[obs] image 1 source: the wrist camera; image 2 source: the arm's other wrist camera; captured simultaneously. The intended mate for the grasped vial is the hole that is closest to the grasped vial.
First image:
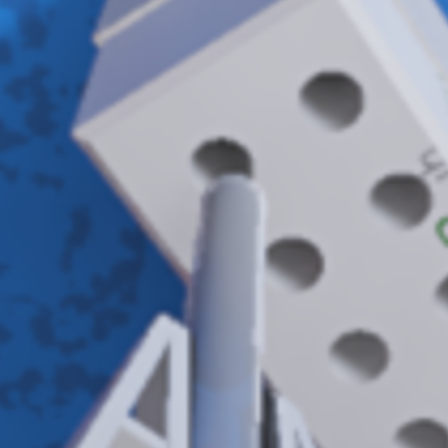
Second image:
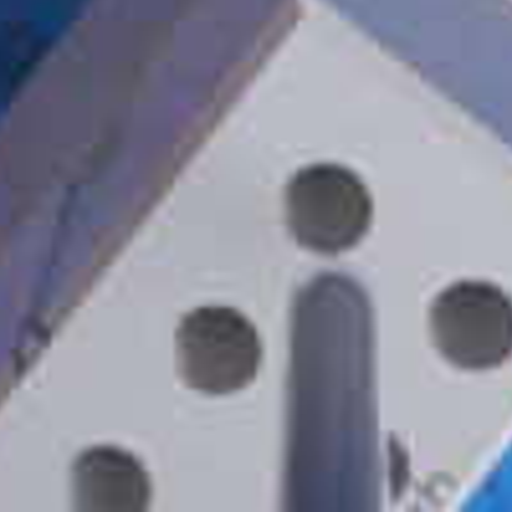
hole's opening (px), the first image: (221, 167)
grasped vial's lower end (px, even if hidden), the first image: (233, 201)
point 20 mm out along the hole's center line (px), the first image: (216, 232)
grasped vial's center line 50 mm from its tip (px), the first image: (215, 411)
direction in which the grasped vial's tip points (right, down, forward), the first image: [0.03, -0.35, 0.94]
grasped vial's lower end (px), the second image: (334, 301)
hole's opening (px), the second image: (326, 208)
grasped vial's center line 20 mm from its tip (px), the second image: (332, 453)
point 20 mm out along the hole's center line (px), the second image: (319, 339)
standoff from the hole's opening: 12 mm
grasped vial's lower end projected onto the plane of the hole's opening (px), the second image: (337, 226)
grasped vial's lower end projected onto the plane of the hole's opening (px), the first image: (235, 165)
